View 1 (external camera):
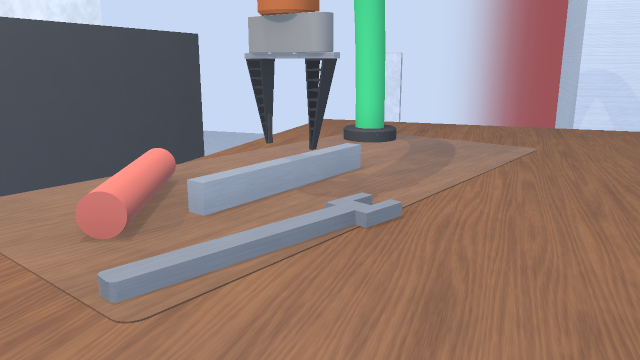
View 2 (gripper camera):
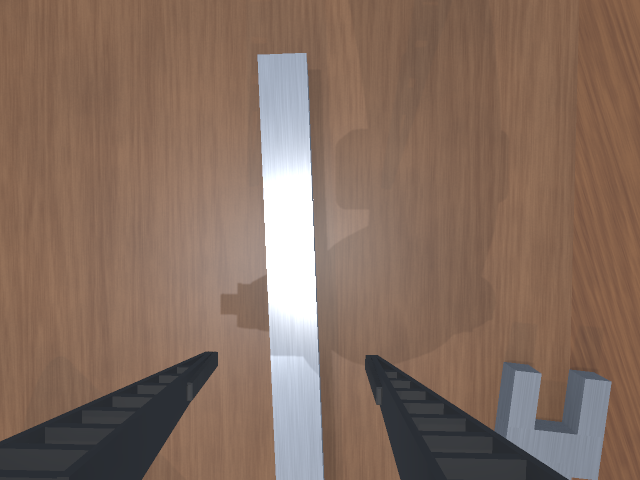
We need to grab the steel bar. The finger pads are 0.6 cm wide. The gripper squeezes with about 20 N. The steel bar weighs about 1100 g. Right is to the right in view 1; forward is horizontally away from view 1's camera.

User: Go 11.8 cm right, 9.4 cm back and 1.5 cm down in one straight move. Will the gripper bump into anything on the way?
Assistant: No.
